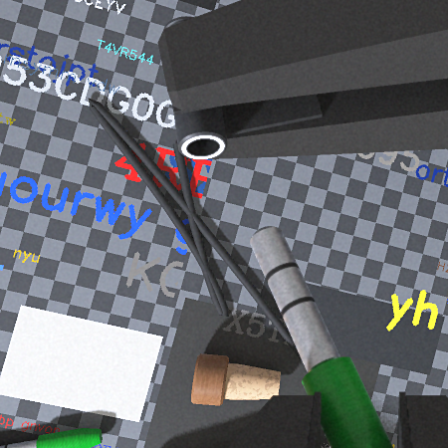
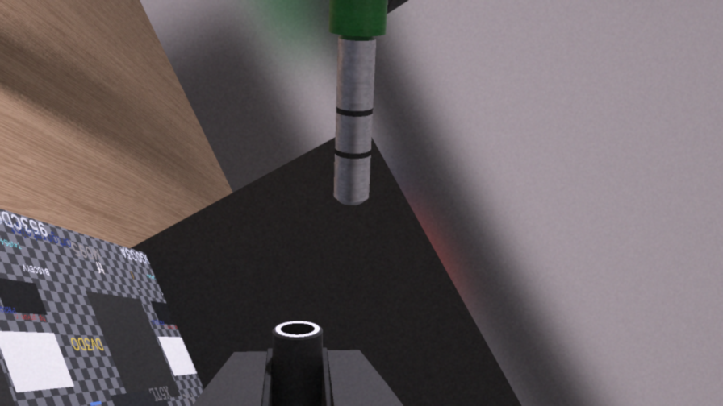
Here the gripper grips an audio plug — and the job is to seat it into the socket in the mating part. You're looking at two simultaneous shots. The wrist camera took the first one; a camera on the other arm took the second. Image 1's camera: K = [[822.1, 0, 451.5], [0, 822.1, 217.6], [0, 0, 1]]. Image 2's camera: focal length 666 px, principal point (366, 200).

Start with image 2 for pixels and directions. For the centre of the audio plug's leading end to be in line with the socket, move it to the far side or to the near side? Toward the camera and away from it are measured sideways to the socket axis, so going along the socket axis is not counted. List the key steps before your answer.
Image 2: tip at (351, 200), socket at (297, 328)
Image 1: tip at (263, 232), socket at (203, 147)
Let g be the gap along the axis, d the offset away from image 2's camera, and s the offset to the right in image 2
s ≈ 9.8 mm
In image 2 it looks 22.9 mm out along the axis: 0.94 g + 0.34 d - 0.01 s = 22.9
In image 1 it looks 8.8 mm across the axis (right is positive): -1.0 d - 0.04 s = 8.8
Solving: g = 27.8 mm, d = -9.2 mm
Answer: Far side

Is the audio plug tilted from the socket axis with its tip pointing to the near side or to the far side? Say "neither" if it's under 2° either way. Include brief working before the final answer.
If it were straight, the audio plug would be seen about 81° from end-on
It's seen about 68° from end-on
Its tail end leans 81 - 68 = 13° to the near side, so its tip points to the far side
Answer: Far side

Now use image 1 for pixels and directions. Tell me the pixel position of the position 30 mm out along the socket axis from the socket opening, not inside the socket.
(221, 273)

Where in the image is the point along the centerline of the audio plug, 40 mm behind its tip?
(350, 421)

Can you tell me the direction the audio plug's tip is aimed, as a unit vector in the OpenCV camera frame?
[-0.46, -0.80, 0.38]

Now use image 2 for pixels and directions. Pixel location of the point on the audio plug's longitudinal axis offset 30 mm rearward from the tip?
(357, 32)

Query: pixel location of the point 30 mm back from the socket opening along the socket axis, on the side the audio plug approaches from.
(299, 181)

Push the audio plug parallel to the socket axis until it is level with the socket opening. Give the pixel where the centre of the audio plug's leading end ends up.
(347, 346)

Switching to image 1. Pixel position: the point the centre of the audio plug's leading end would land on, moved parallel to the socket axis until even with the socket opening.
(243, 114)
